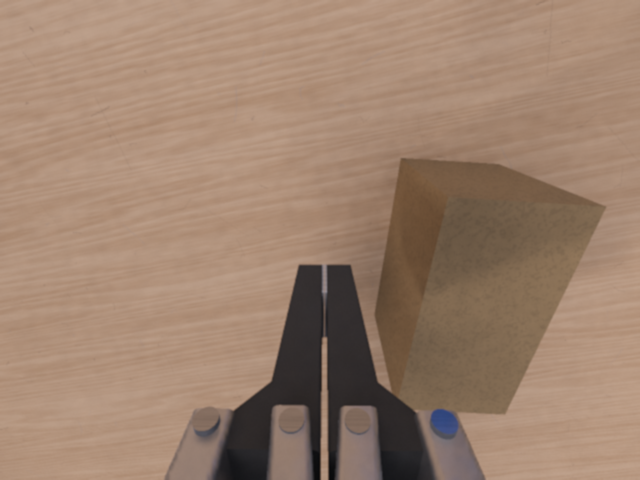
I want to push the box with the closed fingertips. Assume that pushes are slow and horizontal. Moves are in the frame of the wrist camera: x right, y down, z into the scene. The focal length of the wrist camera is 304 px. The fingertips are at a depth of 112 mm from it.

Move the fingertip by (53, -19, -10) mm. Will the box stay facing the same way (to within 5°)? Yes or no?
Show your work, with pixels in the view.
The push goes from (324, 286) to (482, 235).
In the view, it goes mostly right.
The center of mass is at (450, 279). Projected to the push's height, it's at (468, 306).
The push's line passes above the center of mass.
Pushing right, above the center of mass, turns it clockwise.
Answer: No

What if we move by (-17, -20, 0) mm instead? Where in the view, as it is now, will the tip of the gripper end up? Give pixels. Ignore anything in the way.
(278, 230)
